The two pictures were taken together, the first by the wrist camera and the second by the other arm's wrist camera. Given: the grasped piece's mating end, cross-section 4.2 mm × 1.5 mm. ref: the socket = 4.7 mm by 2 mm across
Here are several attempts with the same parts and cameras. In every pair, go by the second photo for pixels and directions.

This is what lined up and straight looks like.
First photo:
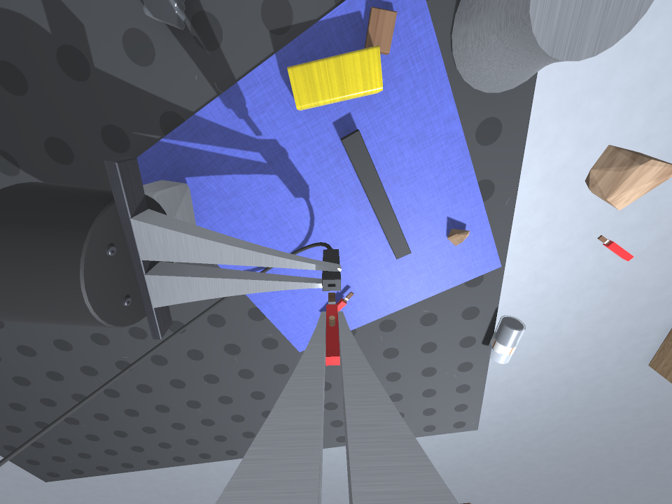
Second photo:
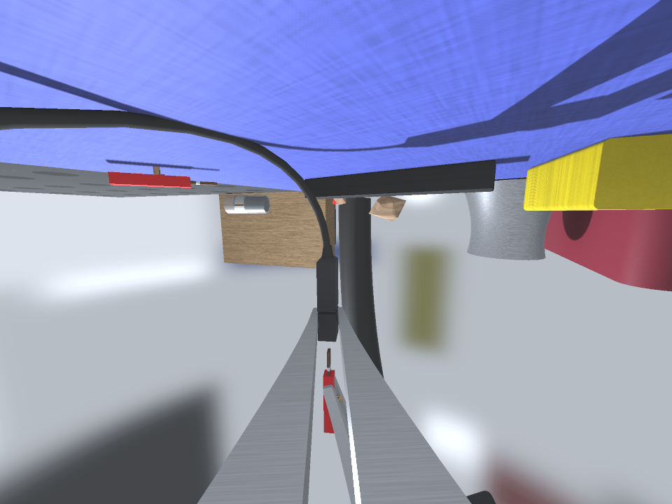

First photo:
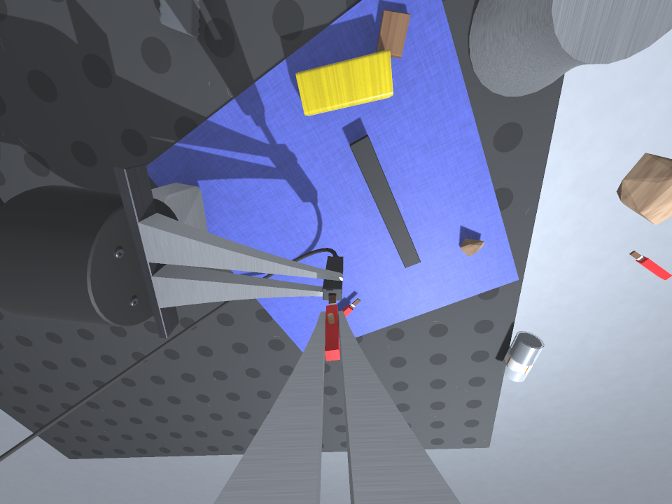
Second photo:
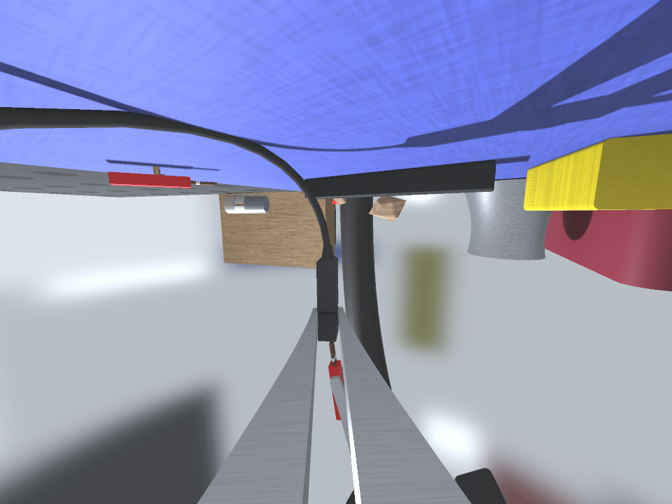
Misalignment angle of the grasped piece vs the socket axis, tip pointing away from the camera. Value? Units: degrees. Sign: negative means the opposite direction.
-3
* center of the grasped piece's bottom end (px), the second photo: (331, 341)
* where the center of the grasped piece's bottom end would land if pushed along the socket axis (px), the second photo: (331, 335)

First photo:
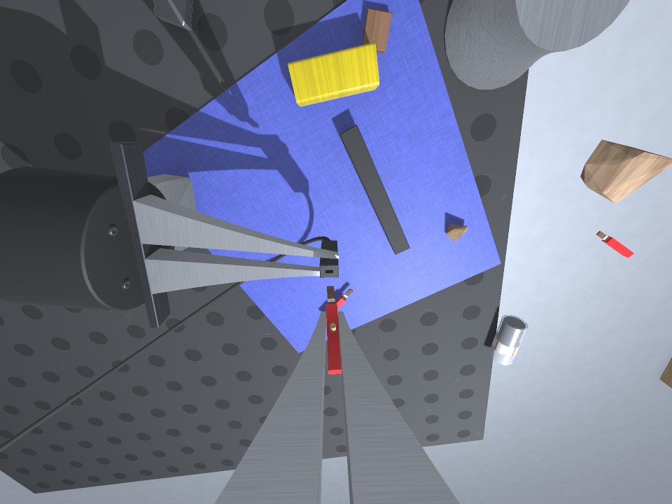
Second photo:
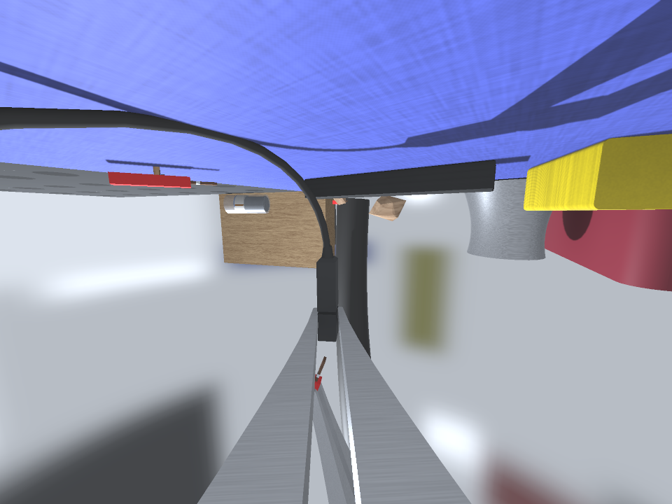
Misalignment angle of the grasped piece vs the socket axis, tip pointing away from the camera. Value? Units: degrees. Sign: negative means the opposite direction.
-6
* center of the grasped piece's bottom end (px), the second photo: (324, 358)
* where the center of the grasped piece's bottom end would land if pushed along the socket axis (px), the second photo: (324, 335)
